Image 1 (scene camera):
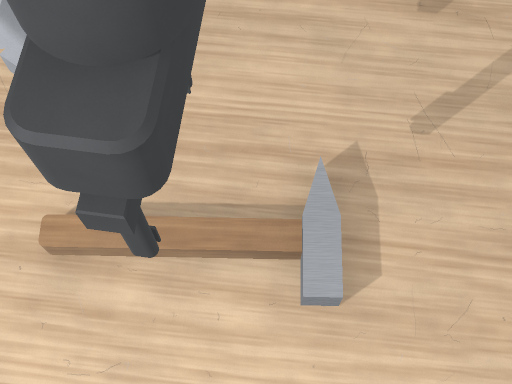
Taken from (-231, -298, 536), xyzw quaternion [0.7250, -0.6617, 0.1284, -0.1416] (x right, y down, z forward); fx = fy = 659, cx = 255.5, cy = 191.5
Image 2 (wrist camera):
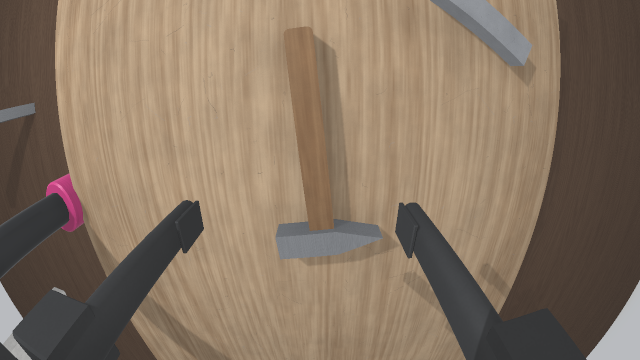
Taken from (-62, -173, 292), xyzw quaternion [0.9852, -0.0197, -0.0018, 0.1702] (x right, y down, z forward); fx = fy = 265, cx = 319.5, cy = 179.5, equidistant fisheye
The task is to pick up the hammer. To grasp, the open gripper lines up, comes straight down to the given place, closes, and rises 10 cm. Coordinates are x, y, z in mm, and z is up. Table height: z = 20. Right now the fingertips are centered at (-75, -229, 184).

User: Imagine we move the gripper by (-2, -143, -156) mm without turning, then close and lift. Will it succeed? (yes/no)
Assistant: no

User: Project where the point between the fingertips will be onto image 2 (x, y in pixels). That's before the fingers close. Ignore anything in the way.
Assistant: (313, 261)

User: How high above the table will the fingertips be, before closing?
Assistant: 8 mm

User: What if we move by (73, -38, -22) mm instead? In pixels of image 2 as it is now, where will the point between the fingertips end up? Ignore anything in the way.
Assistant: (421, 249)

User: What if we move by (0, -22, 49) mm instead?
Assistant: (292, 335)

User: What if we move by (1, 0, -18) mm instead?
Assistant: (301, 201)

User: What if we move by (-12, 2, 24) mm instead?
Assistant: (261, 242)

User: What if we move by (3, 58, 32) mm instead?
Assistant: (285, 85)

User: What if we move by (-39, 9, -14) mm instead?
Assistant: (223, 190)

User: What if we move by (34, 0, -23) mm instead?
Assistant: (363, 195)

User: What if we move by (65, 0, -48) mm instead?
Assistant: (403, 178)
